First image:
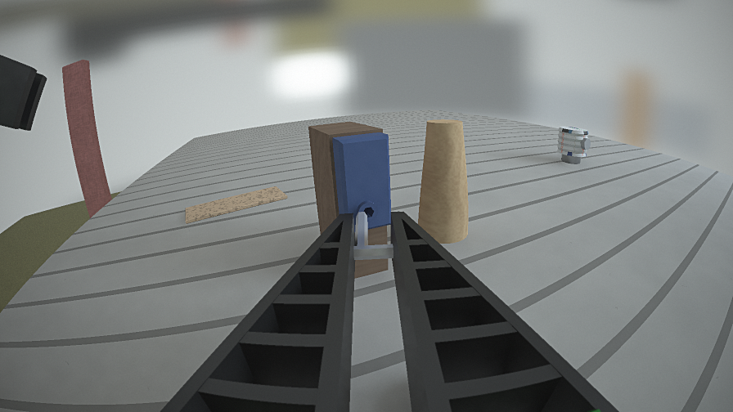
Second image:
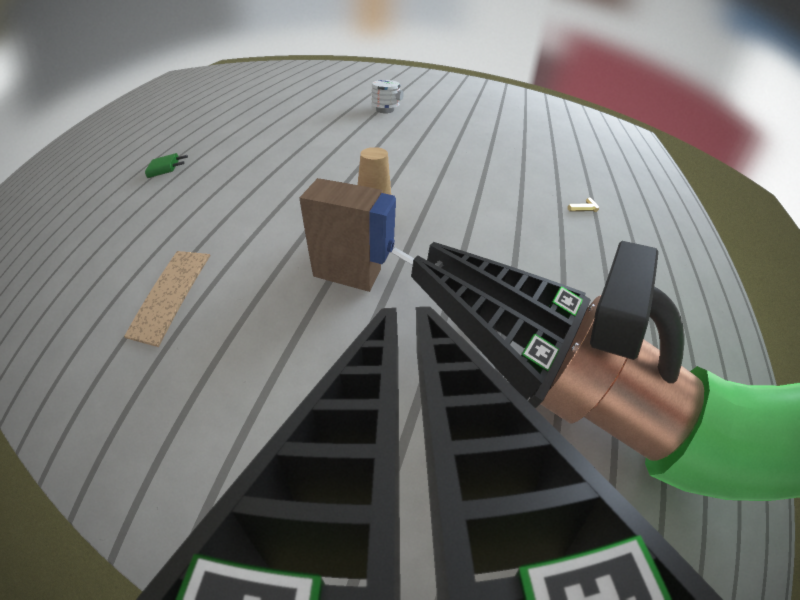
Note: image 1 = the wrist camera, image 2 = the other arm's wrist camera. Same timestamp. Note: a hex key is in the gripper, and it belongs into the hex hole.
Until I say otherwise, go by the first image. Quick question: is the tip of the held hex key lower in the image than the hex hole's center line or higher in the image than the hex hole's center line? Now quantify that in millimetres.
Lower, 0.4 mm
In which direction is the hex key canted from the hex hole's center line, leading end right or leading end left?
Right
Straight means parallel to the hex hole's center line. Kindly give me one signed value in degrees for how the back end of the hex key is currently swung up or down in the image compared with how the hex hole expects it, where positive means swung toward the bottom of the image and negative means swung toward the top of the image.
+2°
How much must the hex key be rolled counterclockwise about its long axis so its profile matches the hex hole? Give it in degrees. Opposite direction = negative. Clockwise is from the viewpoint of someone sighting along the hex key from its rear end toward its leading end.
0
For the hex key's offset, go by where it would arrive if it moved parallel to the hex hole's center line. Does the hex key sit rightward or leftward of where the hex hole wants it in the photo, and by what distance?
Leftward, 3.8 mm
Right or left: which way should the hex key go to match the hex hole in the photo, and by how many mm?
Right, 3.8 mm
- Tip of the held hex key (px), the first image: (361, 216)
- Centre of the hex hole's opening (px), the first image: (368, 212)
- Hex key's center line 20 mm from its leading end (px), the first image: (361, 237)
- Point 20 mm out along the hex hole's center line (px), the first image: (387, 230)
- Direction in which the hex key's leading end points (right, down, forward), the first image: [-0.01, -0.37, 0.93]
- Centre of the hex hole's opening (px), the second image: (392, 245)
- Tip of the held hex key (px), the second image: (393, 250)
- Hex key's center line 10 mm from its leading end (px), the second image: (405, 257)
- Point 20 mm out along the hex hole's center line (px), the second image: (421, 252)
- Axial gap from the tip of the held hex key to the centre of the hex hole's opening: 2.0 mm
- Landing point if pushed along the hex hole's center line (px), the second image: (390, 249)
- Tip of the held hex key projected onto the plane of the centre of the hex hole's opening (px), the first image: (360, 214)
